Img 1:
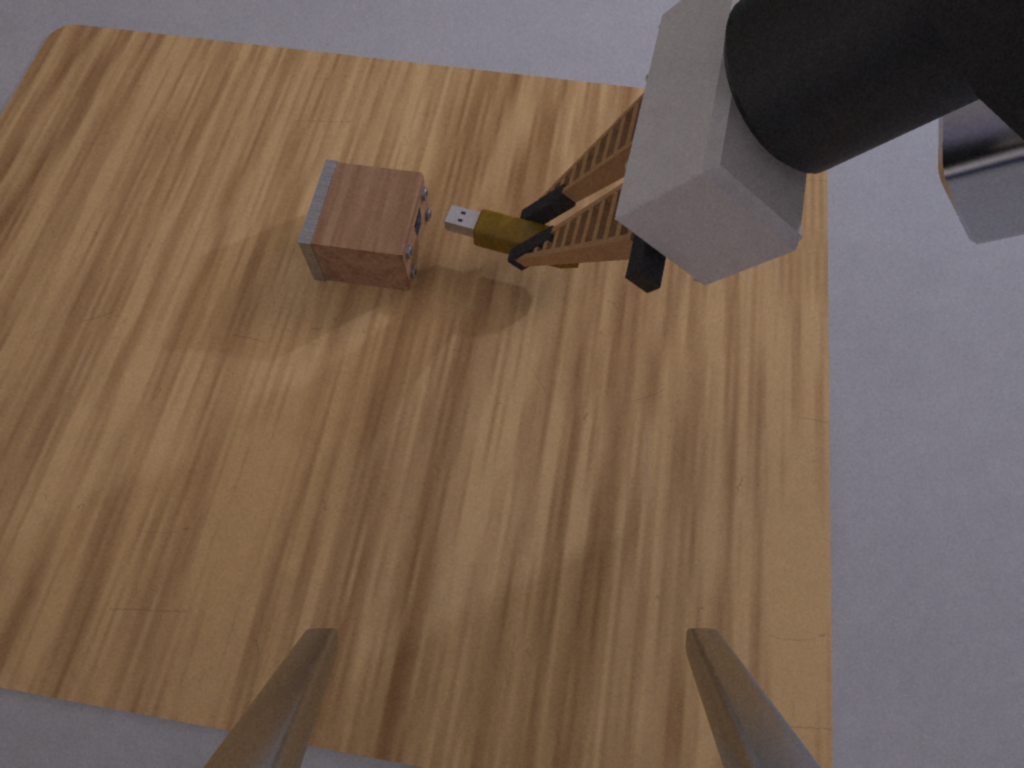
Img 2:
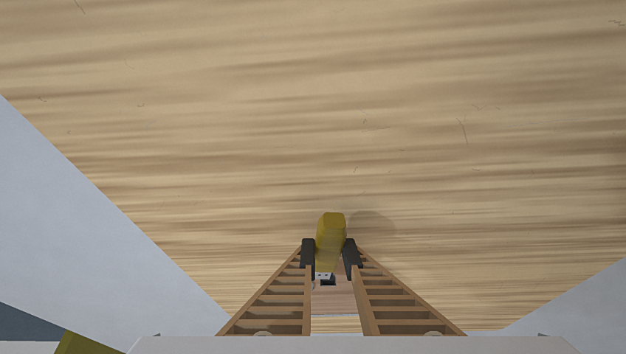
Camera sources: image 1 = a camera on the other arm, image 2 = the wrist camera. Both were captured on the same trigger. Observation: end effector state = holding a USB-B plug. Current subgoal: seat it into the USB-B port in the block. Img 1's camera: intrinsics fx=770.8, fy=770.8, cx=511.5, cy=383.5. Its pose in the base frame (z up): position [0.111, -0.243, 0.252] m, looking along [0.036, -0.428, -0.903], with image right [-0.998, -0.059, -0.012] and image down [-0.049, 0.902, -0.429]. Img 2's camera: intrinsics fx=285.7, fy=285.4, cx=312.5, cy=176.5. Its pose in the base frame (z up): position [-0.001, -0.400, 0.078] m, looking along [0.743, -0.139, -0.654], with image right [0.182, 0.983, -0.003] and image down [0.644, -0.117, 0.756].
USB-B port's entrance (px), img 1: (418, 223)
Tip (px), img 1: (448, 218)
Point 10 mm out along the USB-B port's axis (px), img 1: (443, 226)
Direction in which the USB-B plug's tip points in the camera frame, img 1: [-0.95, -0.28, 0.13]
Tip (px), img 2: (321, 272)
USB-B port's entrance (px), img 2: (327, 278)
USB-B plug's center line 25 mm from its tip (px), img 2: (326, 251)
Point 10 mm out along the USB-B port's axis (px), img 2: (327, 271)
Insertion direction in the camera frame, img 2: [0.08, 0.65, 0.75]
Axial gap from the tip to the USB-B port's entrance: 11.2 mm
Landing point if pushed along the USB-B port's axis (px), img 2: (322, 280)
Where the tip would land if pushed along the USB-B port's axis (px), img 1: (419, 215)
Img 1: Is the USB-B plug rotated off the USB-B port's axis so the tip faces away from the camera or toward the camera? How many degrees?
5 deg away
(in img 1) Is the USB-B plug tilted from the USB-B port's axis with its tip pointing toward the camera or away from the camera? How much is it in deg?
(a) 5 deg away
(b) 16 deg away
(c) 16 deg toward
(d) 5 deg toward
a
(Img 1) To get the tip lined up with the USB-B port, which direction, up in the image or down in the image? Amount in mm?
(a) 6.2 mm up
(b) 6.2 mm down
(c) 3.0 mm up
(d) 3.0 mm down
d
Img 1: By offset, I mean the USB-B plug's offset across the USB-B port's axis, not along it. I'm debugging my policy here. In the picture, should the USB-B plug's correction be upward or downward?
Downward
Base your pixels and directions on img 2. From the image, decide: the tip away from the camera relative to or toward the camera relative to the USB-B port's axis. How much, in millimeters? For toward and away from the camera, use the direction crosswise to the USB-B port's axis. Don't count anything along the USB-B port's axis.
0.8 mm toward
